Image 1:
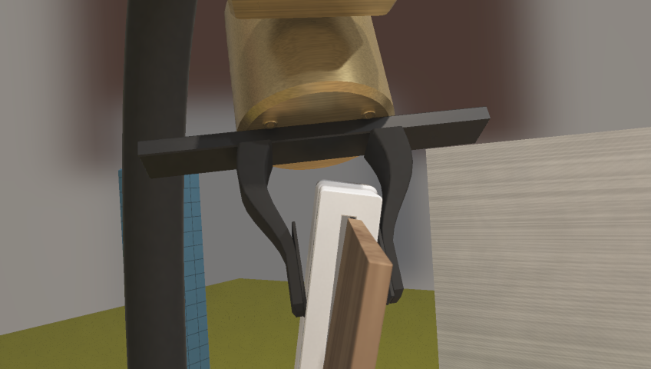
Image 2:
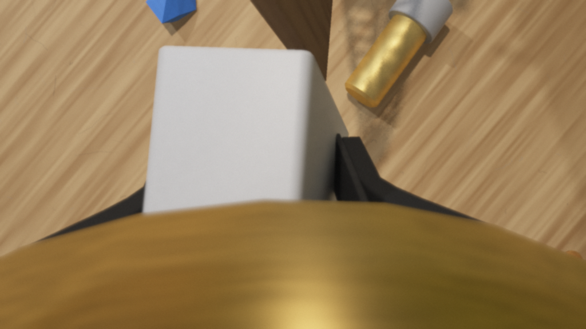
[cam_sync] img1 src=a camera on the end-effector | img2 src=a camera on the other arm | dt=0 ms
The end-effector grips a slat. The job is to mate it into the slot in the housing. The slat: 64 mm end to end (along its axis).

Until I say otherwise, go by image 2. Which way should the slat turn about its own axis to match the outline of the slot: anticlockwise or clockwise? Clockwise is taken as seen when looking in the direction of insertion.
anticlockwise
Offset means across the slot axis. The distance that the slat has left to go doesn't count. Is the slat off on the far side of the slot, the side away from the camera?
No
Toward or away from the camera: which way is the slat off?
Toward the camera
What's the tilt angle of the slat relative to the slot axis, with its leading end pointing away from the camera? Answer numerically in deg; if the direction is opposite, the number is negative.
0
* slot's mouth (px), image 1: (337, 311)
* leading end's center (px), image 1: (337, 319)
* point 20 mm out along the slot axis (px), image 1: (339, 332)
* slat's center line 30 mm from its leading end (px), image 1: (342, 358)
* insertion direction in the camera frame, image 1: [-0.01, -0.04, 1.00]
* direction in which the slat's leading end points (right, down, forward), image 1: [-0.01, -0.04, 1.00]
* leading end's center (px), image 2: (293, 45)
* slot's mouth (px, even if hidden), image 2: (287, 104)
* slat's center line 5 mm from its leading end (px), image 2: (295, 18)
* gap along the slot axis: 10.6 mm
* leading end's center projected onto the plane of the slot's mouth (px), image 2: (288, 103)
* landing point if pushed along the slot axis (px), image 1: (336, 309)
